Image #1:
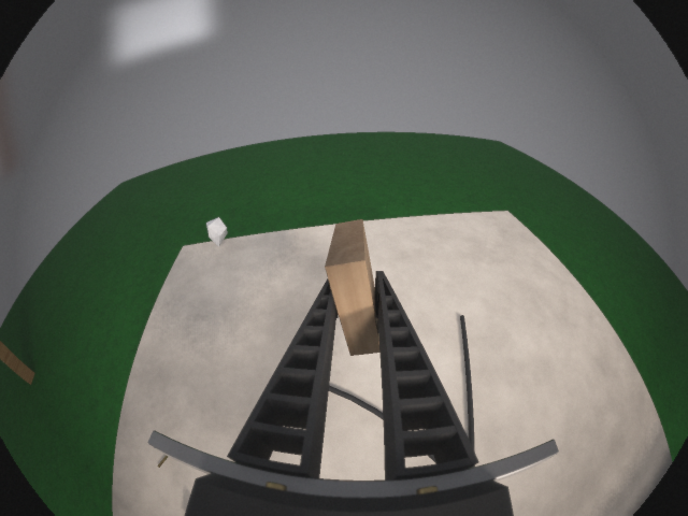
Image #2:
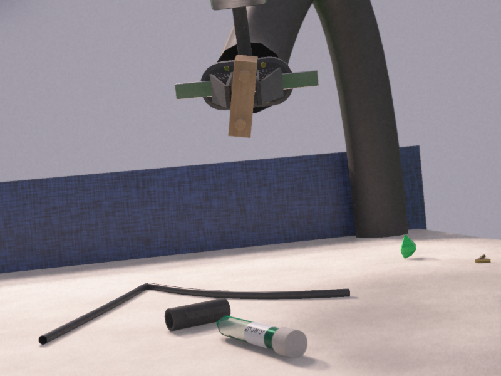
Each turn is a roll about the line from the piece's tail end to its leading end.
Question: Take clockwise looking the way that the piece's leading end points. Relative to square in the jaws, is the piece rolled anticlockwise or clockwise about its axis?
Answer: Anticlockwise
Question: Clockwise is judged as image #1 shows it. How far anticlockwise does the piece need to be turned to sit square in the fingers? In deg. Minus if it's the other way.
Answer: -11
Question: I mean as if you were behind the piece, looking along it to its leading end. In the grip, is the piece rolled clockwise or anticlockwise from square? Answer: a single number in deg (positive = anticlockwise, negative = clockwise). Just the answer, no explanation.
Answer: +11
